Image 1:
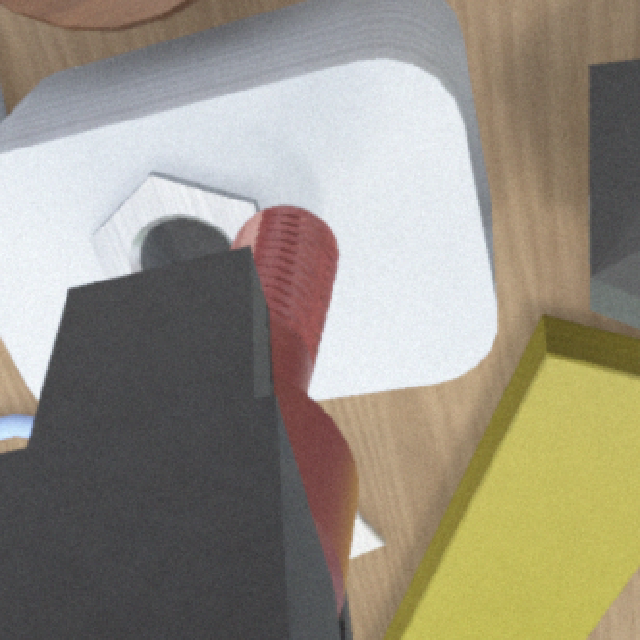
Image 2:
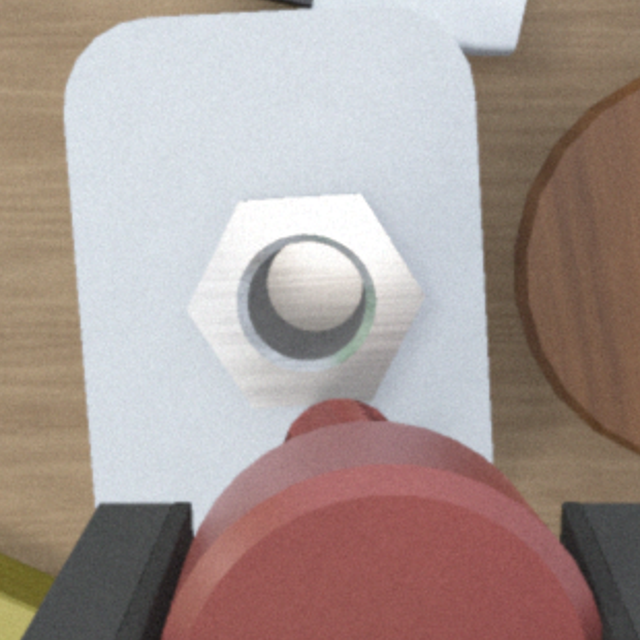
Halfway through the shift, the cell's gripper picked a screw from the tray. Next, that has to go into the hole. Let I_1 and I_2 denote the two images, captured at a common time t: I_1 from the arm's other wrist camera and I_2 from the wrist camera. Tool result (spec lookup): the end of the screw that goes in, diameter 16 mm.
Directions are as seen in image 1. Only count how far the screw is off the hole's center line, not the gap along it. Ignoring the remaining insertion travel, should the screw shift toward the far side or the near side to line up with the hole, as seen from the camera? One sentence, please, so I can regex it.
It should shift toward the far side.
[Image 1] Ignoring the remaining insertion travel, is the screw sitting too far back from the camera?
No.
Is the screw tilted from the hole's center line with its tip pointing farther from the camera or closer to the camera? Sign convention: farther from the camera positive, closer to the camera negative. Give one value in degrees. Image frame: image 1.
3
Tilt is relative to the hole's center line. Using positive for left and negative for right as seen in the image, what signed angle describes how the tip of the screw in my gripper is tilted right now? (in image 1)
-2°
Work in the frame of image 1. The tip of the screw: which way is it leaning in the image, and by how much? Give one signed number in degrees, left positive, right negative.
-2°
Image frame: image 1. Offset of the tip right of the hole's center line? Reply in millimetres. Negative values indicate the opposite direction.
13.9
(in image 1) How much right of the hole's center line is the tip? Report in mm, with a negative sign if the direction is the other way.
13.9
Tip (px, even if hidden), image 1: [287, 252]
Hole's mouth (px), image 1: [186, 268]
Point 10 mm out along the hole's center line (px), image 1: [172, 301]
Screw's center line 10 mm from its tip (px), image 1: [276, 285]
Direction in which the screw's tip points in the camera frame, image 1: [0.19, -0.58, 0.79]
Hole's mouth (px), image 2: [306, 302]
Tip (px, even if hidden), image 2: [340, 455]
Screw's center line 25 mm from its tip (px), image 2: [351, 510]
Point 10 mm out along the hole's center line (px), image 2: [303, 309]
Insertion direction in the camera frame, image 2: [-0.03, -0.08, 1.00]
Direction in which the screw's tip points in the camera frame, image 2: [-0.08, -0.07, 0.99]
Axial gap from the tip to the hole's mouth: 8.6 mm
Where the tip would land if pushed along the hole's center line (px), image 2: [340, 440]
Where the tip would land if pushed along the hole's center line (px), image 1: [295, 224]
